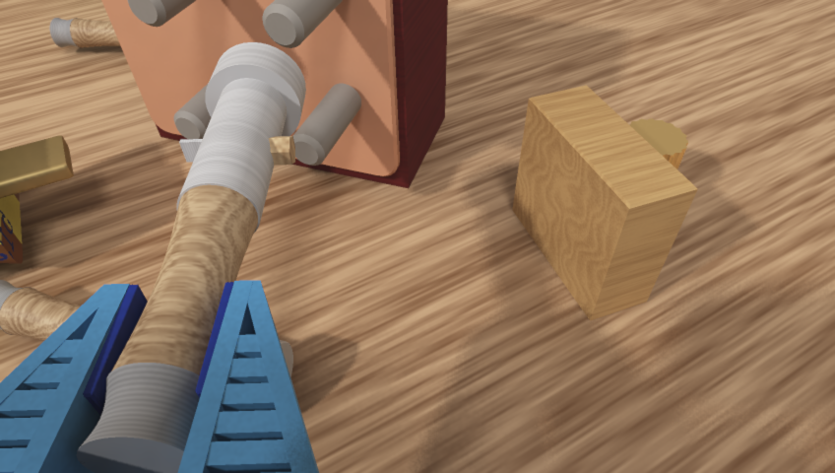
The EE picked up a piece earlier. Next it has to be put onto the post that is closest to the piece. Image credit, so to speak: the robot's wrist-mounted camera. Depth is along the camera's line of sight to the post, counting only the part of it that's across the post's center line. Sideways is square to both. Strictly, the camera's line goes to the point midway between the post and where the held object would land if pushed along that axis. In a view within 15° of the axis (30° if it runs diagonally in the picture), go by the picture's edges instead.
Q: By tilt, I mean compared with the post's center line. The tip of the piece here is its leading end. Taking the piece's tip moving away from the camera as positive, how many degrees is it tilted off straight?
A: 15°
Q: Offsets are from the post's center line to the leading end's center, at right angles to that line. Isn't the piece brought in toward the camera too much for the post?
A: No
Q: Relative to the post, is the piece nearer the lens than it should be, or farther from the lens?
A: Farther
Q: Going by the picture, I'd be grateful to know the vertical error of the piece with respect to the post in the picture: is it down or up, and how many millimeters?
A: Down, 5.2 mm
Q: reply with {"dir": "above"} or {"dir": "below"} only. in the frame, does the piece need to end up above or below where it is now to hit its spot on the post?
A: {"dir": "above"}
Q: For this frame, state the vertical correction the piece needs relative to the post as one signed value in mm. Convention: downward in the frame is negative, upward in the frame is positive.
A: +5.2 mm
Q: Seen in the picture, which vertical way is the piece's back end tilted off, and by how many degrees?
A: Down, 13°
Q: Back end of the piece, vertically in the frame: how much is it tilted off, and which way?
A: 13°, down
